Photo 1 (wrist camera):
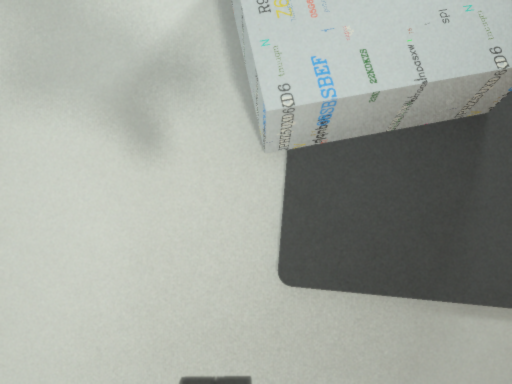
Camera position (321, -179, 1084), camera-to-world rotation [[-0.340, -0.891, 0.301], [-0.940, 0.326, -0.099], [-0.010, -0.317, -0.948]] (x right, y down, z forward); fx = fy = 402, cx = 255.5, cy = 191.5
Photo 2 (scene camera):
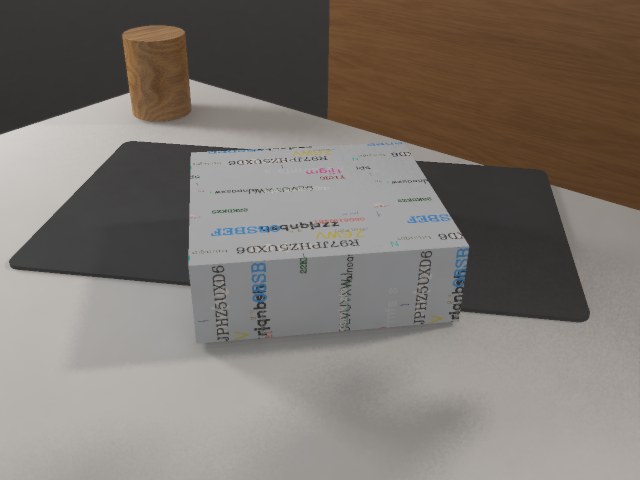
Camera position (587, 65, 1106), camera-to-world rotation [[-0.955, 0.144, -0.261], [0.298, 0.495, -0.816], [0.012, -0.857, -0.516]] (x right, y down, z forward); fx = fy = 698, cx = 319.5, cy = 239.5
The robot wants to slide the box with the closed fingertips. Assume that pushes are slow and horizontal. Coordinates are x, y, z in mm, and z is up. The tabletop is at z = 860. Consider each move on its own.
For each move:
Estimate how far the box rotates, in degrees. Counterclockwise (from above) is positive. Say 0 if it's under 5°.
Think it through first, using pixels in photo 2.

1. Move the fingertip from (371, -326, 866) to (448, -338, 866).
Center of mass: (313, 229)
Path: (441, 214) to (334, 221)
Looking along the push, its line passes 44 mm right of the center of mass.
Pushing on the right turns it counterclockwise.
Answer: 20

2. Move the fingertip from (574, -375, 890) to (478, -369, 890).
Center of mass: (313, 229)
Path: (142, 188) to (280, 175)
Looking along the push, its line passes 71 mm left of the center of mass.
Pushing on the left turns it clockwise.
Answer: -33

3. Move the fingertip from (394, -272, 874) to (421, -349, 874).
Center of mass: (313, 229)
Path: (448, 246) to (364, 198)
Looking along the push, its line passes 68 mm right of the center of mass.
Pushing on the right turns it counterclockwise.
Answer: 21
